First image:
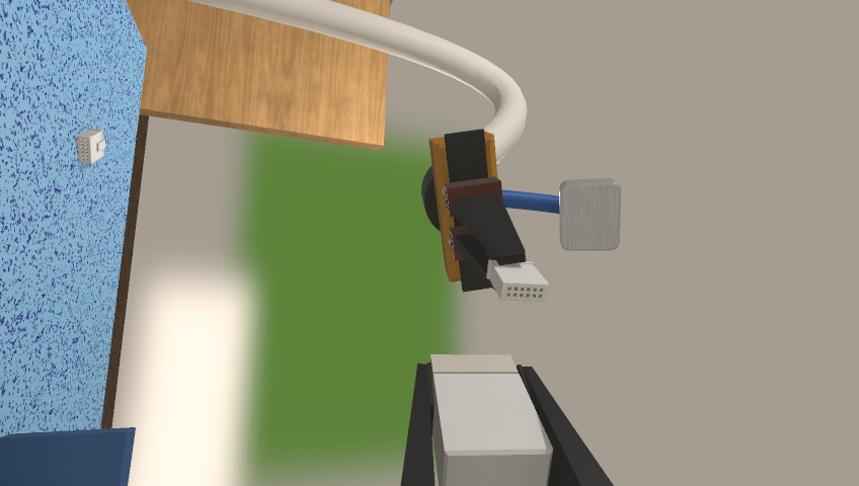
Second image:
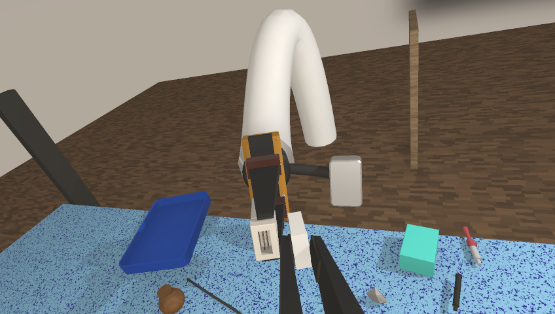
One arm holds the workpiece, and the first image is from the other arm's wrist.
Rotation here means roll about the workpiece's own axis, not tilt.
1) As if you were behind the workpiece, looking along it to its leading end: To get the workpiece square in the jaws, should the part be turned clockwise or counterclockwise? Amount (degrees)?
Clockwise, 12°

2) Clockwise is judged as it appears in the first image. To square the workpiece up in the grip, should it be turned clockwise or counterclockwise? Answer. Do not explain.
Counterclockwise

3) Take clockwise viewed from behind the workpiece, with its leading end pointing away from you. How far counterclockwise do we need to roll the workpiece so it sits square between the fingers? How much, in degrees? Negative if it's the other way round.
-12
